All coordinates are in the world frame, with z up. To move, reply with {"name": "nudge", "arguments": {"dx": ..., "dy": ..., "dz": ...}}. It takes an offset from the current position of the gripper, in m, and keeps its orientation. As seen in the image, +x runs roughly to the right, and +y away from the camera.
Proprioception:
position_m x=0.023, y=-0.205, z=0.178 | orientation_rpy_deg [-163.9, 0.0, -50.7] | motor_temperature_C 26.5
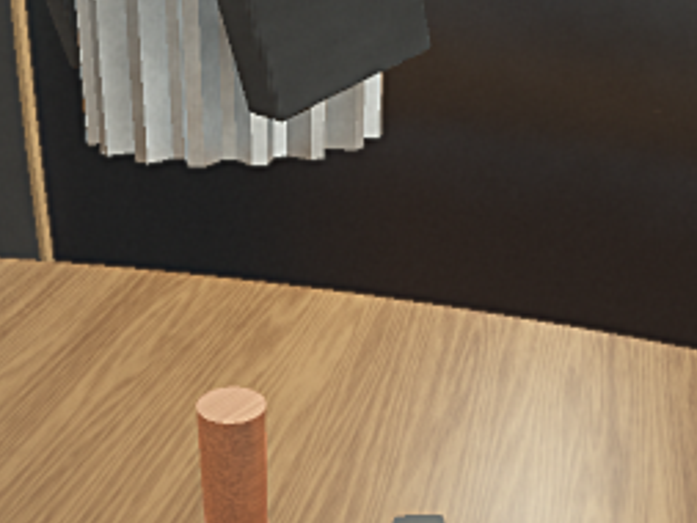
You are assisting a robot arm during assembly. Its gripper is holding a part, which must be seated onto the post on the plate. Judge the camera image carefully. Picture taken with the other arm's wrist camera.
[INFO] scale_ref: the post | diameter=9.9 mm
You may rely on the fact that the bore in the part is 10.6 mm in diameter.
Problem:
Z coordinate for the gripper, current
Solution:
0.178
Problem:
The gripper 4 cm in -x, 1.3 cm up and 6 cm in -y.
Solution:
{"name": "nudge", "arguments": {"dx": -0.040, "dy": -0.060, "dz": 0.013}}
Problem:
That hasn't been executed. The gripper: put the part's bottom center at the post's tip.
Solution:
{"name": "nudge", "arguments": {"dx": -0.002, "dy": -0.002, "dz": -0.040}}
